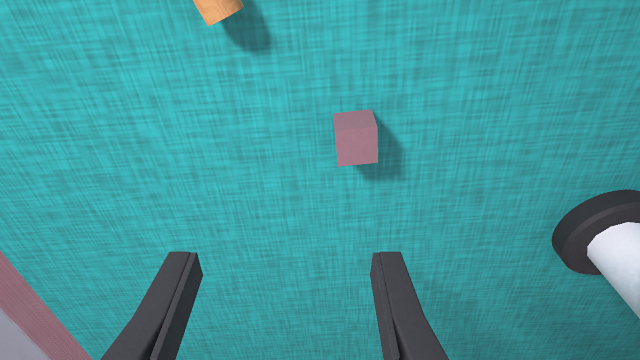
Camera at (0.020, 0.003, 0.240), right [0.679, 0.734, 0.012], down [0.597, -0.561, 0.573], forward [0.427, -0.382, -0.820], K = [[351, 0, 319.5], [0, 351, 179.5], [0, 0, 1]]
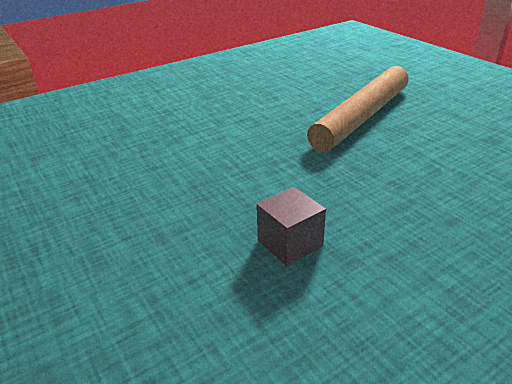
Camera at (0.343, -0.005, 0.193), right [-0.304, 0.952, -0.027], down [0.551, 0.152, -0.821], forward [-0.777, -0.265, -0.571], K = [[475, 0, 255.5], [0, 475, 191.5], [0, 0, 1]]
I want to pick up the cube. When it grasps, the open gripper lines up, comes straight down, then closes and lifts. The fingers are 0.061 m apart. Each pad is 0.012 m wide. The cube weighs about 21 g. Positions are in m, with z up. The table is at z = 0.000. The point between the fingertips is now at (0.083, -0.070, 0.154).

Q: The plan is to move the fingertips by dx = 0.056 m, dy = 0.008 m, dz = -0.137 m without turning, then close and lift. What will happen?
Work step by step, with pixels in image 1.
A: Open fingertips: (319, 152) and (402, 152)
Their height above the table: 0.017 m
Way in: clear.
The fingers overlap it by 0.012 m from their tips.
Width at the pads: 0.029 m
Once gripped, the pads press on it about 5° from head-on.
Weight: about 21 g
Center of mass: (355, 137), 0.011 m horizontally from the middle of where it's gripped
The pads can hold that.
Answer: It's held firmly, and lifts cleanly.
